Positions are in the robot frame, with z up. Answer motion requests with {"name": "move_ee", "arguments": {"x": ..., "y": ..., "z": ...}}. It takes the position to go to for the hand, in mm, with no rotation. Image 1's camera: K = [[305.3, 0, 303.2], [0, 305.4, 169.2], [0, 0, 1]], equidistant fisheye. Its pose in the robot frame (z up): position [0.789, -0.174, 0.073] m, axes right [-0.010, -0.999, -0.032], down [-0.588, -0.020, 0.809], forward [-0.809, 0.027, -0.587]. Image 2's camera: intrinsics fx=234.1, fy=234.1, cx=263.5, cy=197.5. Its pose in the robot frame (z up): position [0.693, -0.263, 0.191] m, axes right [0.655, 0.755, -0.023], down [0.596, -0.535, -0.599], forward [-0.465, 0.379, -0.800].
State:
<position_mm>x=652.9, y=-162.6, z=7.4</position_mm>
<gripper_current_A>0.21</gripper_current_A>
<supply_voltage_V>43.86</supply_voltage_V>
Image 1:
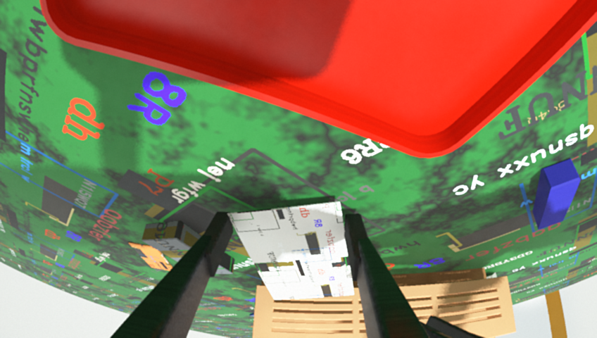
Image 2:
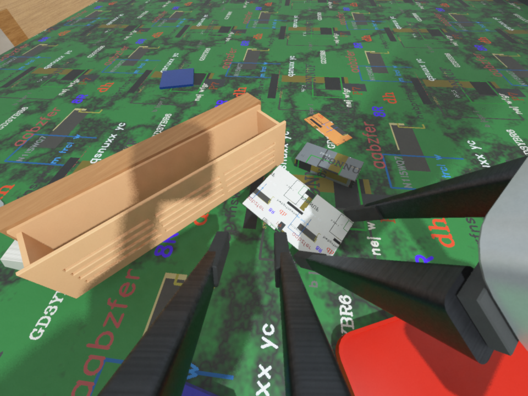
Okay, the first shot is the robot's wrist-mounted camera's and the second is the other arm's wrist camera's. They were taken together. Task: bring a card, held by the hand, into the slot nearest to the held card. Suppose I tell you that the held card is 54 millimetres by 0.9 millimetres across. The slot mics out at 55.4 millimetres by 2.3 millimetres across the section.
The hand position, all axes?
x=652.9, y=-162.6, z=7.4
